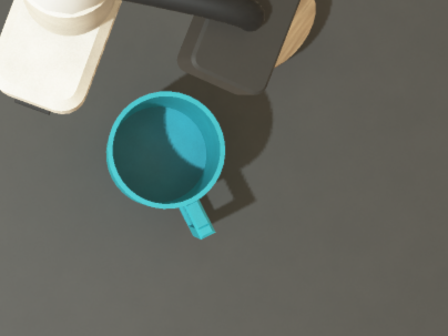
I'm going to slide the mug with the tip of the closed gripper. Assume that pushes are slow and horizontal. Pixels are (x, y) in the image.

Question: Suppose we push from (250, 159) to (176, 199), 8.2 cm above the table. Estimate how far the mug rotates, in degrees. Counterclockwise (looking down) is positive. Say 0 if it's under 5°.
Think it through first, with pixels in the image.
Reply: In the image, it goes mostly left.
The center of mass is at (164, 159). Projected to the push's height, it's at (168, 157).
The push's line passes below the center of mass.
Pushing left, below the center of mass, turns it clockwise.
Answer: -32
